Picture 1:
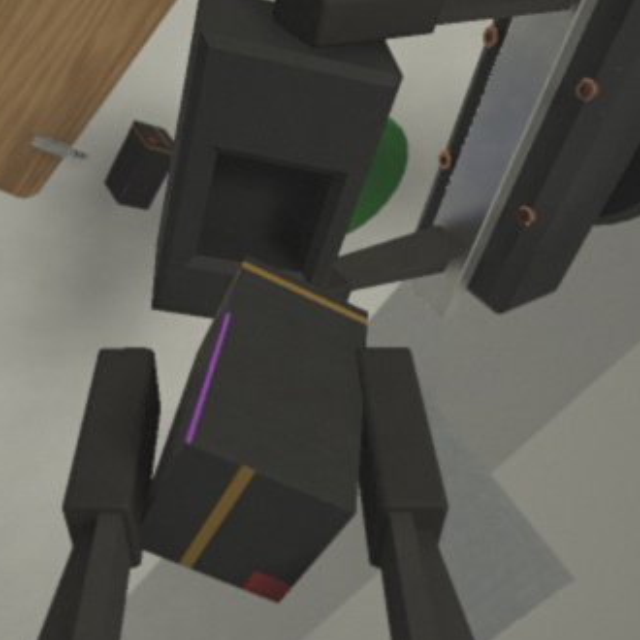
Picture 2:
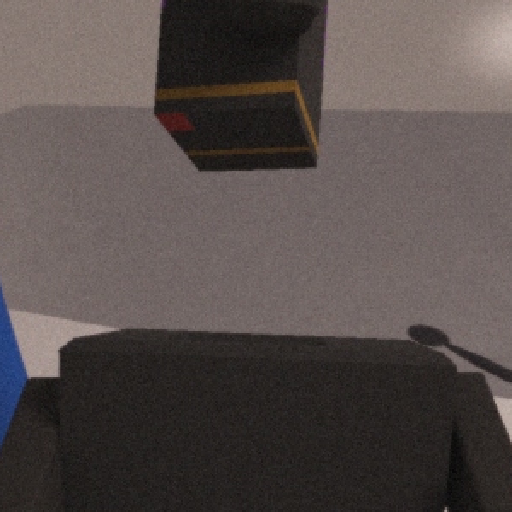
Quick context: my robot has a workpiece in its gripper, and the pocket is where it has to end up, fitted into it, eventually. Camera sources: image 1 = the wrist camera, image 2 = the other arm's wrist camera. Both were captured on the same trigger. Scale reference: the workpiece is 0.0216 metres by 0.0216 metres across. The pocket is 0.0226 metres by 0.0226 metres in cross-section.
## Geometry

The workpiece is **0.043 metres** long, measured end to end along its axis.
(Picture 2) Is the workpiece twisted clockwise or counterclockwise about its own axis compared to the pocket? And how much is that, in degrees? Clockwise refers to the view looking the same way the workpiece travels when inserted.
Clockwise, 10 deg
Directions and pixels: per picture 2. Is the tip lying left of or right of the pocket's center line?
Left
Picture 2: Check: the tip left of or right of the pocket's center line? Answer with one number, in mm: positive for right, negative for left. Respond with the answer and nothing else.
-2
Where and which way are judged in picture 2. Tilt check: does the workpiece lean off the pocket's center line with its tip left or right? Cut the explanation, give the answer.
Left
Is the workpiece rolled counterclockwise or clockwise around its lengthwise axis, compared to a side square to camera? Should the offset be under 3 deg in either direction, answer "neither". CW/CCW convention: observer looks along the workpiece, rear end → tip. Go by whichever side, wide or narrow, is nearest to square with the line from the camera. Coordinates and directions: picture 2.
Clockwise
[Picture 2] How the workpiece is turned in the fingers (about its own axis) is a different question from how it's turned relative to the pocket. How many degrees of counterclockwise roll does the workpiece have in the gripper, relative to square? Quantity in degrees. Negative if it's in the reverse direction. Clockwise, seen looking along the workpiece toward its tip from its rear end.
-24
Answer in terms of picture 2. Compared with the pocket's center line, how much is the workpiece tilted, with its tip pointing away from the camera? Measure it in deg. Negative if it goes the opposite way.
-12
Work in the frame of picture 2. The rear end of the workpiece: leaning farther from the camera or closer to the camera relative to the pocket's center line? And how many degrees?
Farther, 12 deg
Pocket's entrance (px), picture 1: [262, 221]
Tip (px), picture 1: [279, 332]
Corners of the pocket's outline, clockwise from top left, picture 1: [217, 157], [335, 180], [302, 278], [195, 260]
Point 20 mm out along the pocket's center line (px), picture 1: [269, 281]
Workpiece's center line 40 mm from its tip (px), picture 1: [240, 513]
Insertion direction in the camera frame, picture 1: [-0.05, -0.68, 0.73]
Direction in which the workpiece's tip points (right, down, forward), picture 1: [0.15, -0.63, 0.76]
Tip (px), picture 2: [241, 143]
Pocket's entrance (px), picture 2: [247, 338]
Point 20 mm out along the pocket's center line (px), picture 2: [251, 218]
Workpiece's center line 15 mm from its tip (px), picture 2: [247, 52]
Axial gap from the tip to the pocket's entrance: 32 mm
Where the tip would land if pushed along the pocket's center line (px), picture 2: [235, 338]
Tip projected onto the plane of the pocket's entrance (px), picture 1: [267, 231]
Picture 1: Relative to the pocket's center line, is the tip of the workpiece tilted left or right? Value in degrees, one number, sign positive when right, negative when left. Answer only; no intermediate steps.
+11
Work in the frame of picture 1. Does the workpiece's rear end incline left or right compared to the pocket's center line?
Left
